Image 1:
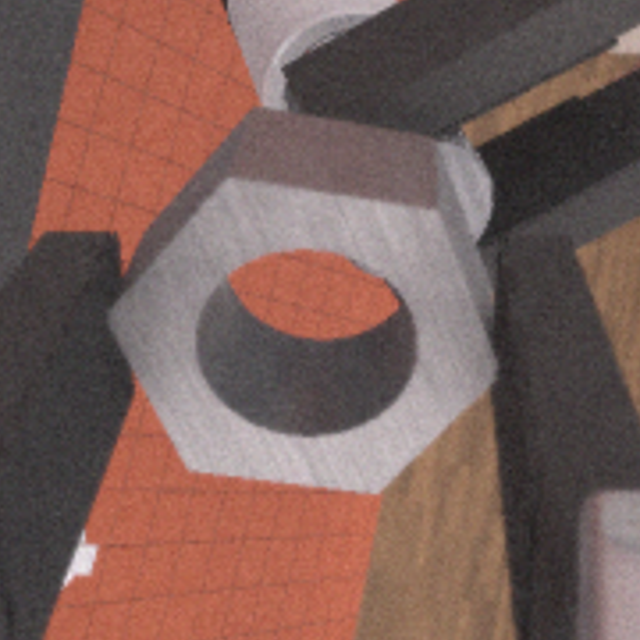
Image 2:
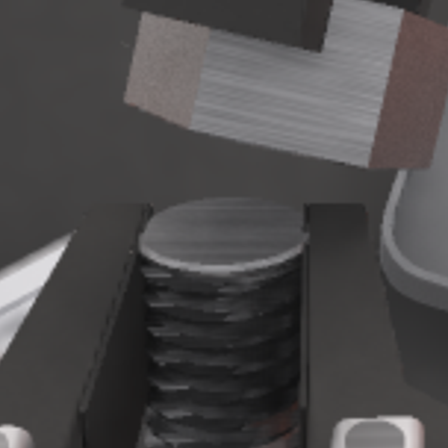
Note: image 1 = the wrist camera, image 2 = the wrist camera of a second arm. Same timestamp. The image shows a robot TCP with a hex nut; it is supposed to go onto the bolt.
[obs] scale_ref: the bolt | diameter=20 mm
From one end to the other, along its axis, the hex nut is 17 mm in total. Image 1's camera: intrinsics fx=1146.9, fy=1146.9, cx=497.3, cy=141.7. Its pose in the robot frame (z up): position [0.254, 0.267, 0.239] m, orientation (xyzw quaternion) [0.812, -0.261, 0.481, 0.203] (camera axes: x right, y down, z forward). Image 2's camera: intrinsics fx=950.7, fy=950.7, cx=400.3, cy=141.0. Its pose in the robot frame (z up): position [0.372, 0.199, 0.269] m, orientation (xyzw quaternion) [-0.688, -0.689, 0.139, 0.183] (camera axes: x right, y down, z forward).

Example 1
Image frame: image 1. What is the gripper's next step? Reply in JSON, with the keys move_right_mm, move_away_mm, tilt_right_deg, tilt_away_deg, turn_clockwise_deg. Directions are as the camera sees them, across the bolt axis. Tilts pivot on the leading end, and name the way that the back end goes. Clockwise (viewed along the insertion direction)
{"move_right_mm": 11.5, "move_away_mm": 5.5, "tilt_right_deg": 13, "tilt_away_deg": 13, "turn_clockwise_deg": 0}
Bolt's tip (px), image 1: [417, 215]
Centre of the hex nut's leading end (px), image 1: [321, 257]
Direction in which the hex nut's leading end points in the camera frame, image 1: [-0.06, -0.40, 0.92]
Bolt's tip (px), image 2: [226, 228]
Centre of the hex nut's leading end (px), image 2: [280, 137]
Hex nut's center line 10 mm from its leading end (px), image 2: [298, 55]
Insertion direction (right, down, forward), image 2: [-0.03, 0.95, 0.32]
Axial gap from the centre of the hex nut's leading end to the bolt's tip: 7 mm
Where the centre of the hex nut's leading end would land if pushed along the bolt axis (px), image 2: [280, 189]
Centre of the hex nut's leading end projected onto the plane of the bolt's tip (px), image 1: [308, 222]
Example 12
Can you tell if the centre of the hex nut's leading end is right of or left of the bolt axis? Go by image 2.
Right
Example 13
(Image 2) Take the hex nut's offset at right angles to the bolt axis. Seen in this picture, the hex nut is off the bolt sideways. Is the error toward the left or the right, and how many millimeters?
Toward the right, 6 mm
